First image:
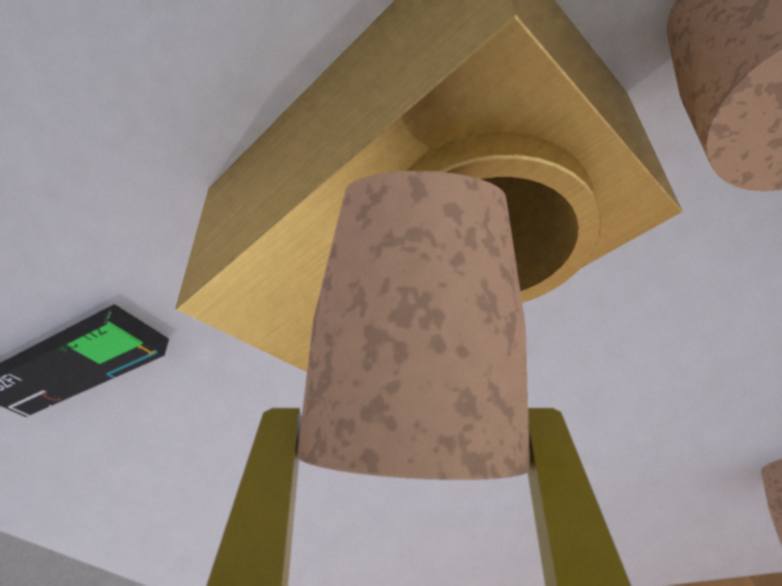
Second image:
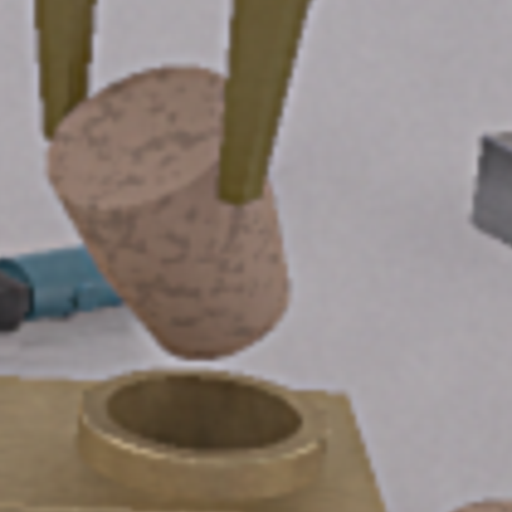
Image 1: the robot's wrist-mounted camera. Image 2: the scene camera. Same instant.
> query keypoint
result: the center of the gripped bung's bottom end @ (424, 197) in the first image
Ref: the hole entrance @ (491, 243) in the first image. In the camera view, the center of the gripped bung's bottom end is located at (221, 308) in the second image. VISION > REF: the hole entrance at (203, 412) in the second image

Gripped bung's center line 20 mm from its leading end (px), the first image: (418, 327)
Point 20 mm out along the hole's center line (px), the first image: (505, 328)
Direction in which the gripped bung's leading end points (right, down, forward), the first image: [0.05, -0.99, 0.13]
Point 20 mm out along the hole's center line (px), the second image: (214, 296)
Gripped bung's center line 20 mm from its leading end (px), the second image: (182, 222)
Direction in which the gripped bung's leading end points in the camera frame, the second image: [0.35, 0.66, 0.66]
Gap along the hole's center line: 9.5 mm
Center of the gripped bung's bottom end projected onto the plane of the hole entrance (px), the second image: (216, 360)
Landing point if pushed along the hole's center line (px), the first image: (422, 159)
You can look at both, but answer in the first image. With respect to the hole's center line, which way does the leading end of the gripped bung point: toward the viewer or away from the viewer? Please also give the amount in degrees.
31° toward
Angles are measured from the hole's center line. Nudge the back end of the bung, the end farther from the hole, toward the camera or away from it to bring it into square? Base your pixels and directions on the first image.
Toward the camera
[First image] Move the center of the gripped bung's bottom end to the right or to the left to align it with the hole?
Right
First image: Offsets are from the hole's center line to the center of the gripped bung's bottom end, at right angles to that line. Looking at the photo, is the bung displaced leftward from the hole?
Yes
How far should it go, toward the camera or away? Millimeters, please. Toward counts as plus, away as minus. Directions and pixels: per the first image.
-21.9 mm
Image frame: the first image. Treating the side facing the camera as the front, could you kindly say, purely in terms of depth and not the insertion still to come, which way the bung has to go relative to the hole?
Toward the back
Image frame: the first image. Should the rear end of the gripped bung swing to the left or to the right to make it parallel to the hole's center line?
Right
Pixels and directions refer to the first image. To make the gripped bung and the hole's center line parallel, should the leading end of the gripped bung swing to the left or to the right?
Left
